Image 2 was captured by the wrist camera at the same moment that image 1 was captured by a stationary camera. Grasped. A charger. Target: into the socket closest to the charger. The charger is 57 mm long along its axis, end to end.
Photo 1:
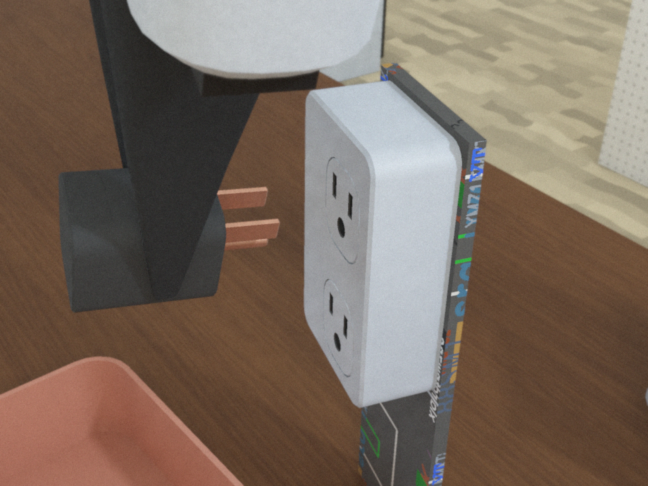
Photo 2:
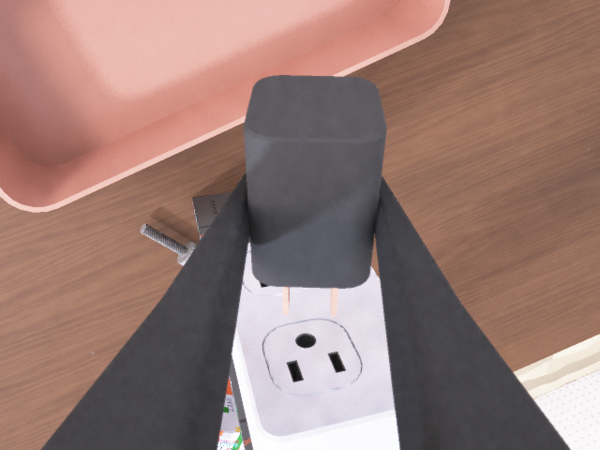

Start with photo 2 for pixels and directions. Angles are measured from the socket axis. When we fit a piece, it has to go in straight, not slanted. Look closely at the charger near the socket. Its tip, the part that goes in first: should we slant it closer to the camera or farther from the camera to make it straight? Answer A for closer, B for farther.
A
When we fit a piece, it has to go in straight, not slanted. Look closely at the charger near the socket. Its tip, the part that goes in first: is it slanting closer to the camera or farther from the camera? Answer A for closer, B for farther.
B
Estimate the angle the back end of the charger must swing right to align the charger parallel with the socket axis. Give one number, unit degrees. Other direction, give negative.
-1
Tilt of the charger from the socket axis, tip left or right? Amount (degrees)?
left, 1°
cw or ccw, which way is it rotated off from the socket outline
cw
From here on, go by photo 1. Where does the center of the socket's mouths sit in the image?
(341, 210)
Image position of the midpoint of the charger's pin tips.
(269, 224)
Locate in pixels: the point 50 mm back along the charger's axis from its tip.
(92, 240)
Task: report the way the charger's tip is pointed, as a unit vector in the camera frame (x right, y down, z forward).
[0.93, -0.10, 0.34]
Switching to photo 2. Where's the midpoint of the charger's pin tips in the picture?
(310, 294)
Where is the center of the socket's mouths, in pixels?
(311, 354)
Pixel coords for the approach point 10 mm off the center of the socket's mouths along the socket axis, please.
(311, 329)
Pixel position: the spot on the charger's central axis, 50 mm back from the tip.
(314, 133)
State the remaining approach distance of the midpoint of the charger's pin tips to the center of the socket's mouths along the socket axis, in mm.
22.6 mm
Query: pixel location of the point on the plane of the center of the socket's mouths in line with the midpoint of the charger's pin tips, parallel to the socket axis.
(310, 353)
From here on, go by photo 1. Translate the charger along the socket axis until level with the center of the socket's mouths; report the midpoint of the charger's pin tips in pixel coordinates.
(341, 211)
